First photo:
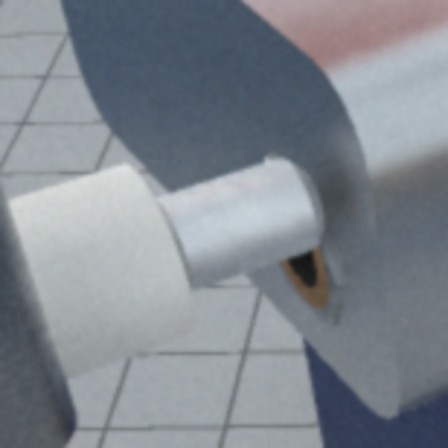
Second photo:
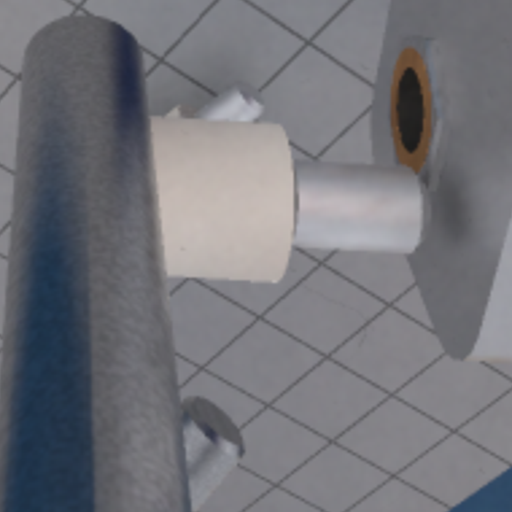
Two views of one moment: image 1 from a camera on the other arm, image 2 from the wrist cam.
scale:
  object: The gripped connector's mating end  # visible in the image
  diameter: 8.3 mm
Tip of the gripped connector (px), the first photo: [309, 199]
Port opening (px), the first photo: [295, 244]
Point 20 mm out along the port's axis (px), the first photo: [91, 322]
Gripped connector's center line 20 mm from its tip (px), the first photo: [88, 274]
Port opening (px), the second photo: [410, 110]
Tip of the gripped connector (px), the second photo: [419, 210]
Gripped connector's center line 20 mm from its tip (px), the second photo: [213, 197]
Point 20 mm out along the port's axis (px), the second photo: [210, 104]
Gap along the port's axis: 0 mm
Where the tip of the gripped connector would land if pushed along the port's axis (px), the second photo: [422, 210]
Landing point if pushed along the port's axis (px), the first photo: [312, 198]
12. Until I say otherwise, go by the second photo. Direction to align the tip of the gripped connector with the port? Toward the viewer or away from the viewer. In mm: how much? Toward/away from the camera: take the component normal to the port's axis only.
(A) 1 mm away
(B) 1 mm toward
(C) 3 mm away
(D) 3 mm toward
C
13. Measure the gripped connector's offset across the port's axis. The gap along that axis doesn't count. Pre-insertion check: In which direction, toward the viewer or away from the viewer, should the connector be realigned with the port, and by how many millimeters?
Away from the viewer, 3 mm
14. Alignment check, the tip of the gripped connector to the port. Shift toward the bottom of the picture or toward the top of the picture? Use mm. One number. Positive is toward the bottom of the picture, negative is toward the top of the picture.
-10
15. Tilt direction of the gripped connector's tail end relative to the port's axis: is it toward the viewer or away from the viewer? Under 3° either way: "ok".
ok
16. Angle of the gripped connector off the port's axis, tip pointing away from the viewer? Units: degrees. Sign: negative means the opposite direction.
2
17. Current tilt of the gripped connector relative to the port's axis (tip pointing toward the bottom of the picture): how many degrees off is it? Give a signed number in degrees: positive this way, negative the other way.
2
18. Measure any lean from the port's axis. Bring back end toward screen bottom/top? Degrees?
Toward screen bottom, 2°
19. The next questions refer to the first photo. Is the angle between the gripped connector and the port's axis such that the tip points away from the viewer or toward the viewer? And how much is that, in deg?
Toward, 2°
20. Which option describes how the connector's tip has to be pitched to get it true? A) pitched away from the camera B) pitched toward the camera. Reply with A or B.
A
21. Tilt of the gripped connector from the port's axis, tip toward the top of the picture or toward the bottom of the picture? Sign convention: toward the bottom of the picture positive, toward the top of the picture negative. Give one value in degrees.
2
